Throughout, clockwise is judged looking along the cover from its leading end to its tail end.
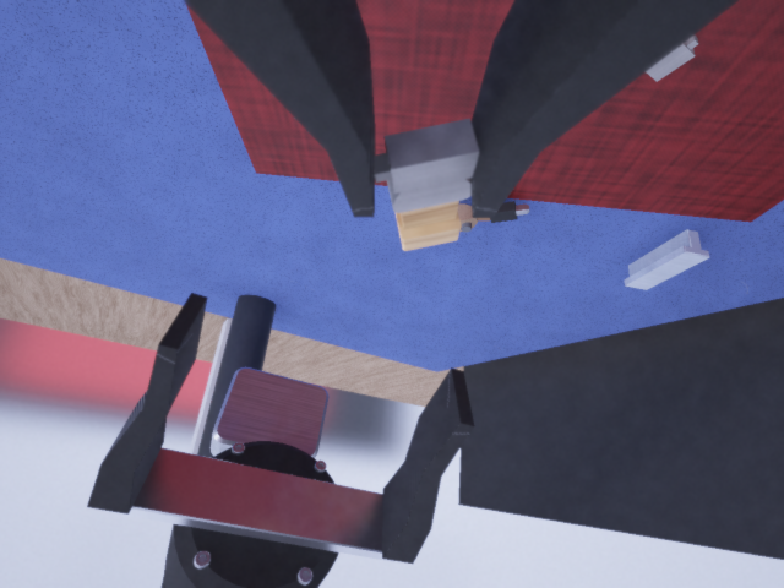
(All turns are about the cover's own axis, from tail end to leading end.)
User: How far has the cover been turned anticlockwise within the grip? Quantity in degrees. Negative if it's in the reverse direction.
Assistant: -11

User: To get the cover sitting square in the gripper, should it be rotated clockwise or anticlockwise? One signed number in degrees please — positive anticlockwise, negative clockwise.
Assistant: 11

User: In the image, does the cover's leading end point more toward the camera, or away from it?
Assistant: away
